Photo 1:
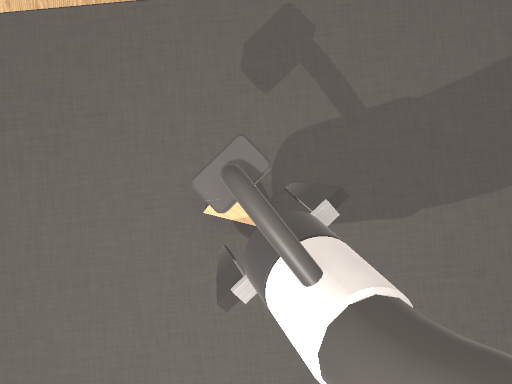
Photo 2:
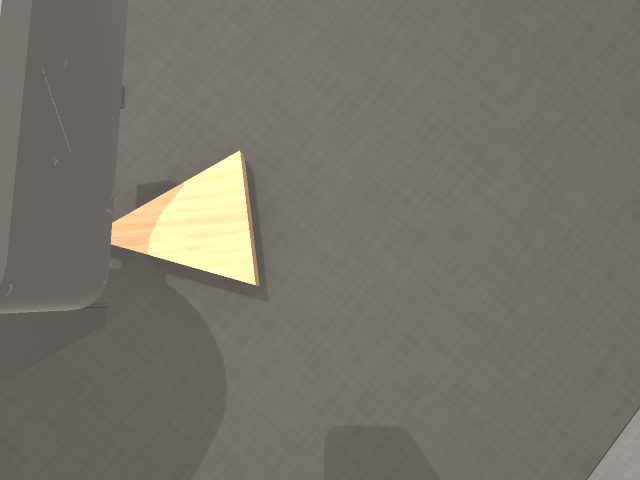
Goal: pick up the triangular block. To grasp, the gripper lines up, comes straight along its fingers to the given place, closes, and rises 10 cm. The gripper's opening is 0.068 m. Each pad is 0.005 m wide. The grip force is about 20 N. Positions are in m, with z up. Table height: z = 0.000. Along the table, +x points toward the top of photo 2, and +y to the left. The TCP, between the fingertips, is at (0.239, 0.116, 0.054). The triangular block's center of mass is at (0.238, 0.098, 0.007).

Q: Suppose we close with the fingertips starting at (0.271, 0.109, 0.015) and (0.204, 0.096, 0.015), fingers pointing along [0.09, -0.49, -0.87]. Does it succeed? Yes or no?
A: No
